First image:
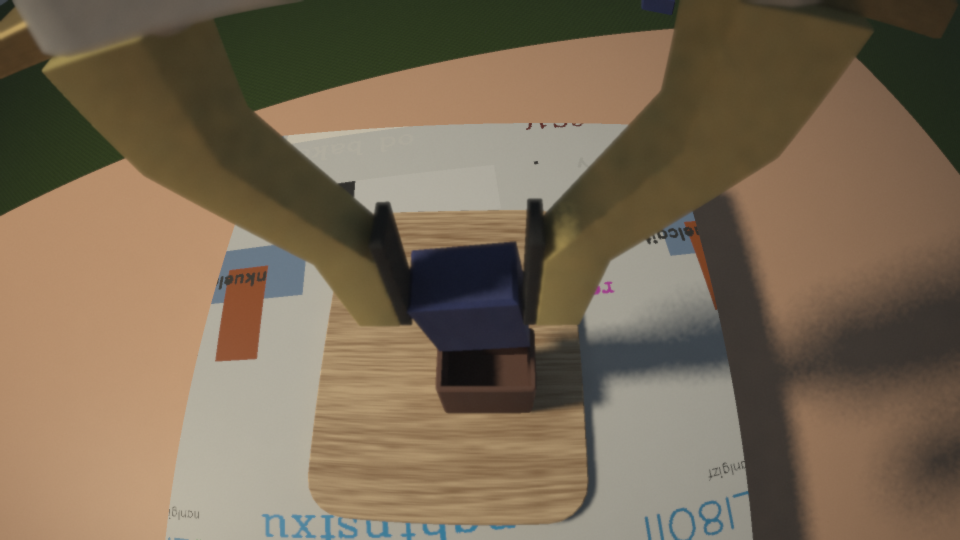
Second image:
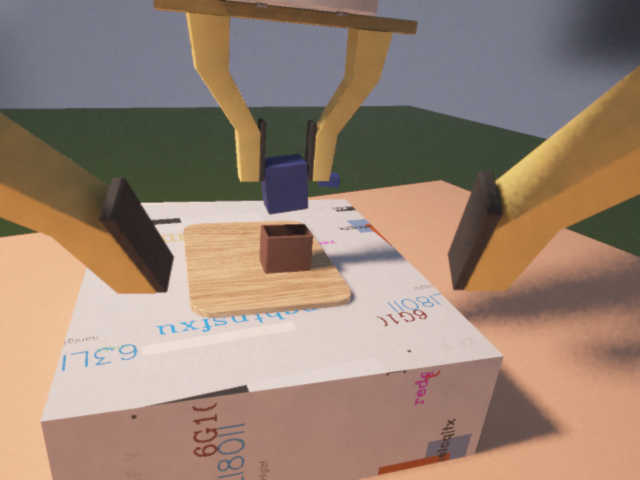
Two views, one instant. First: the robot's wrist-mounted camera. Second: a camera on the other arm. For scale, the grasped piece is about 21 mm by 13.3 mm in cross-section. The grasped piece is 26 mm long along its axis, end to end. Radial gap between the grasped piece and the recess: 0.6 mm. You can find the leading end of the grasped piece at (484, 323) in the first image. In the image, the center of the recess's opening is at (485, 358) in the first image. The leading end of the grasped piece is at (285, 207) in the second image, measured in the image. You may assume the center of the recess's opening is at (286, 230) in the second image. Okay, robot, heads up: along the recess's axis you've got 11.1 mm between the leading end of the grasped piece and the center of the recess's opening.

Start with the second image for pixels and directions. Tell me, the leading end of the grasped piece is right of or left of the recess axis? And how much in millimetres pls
Left, 1.2 mm
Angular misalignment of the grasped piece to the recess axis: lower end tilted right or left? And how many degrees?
Right, 6°
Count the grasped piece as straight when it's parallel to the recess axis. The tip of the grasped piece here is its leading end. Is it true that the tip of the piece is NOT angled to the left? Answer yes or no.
yes
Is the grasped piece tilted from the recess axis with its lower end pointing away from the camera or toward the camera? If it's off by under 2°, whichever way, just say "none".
Away
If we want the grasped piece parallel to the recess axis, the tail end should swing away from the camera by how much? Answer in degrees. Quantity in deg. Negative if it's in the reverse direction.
+6
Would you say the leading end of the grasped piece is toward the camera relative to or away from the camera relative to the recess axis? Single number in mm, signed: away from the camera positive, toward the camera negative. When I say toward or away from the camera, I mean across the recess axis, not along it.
+4.4
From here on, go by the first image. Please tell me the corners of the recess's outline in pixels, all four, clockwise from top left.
(442, 332), (529, 331), (531, 385), (440, 386)
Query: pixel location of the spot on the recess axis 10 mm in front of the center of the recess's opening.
(484, 343)
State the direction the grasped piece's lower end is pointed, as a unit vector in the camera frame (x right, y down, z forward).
[0.18, 0.45, 0.88]
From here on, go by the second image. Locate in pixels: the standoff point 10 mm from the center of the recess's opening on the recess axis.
(287, 212)
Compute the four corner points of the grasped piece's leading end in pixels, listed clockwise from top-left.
(265, 205), (300, 200), (306, 209), (270, 214)
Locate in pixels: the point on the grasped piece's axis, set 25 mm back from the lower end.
(283, 162)
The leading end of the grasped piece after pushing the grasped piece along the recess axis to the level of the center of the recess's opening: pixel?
(284, 226)
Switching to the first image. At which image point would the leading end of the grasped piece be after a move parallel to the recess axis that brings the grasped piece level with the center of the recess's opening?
(486, 342)
